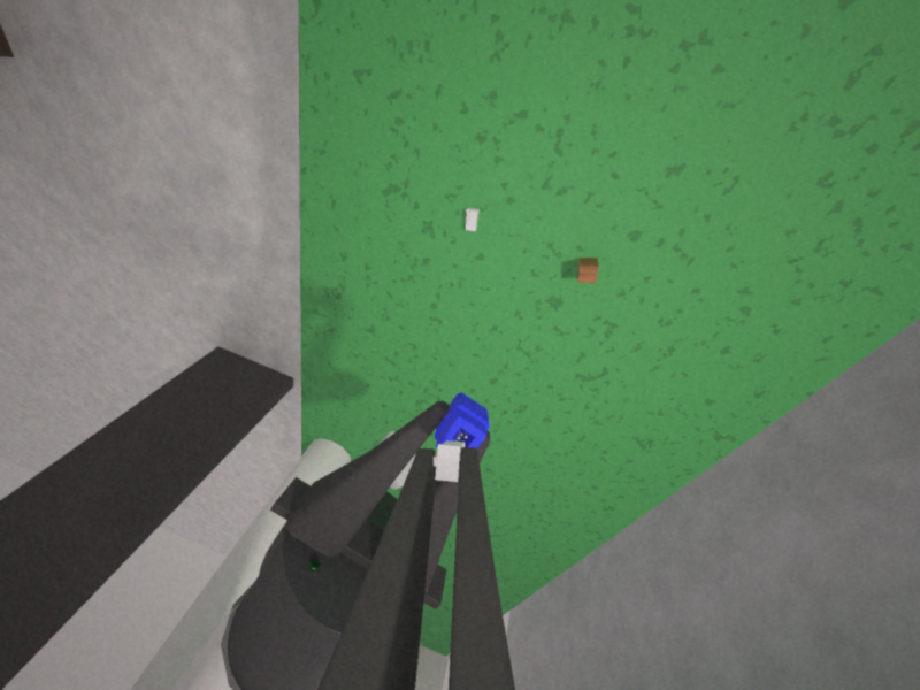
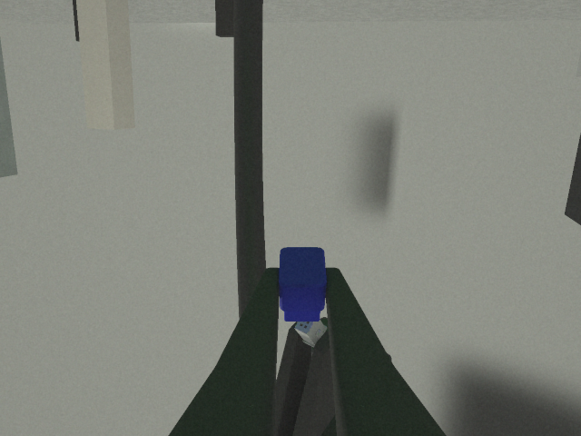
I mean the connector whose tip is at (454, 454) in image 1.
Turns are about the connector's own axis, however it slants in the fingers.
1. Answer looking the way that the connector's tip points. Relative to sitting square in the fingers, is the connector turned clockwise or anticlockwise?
Clockwise
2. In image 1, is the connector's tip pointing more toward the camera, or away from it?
Away
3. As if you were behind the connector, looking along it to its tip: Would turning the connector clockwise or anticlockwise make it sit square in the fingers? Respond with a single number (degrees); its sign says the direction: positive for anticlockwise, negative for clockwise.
5.8
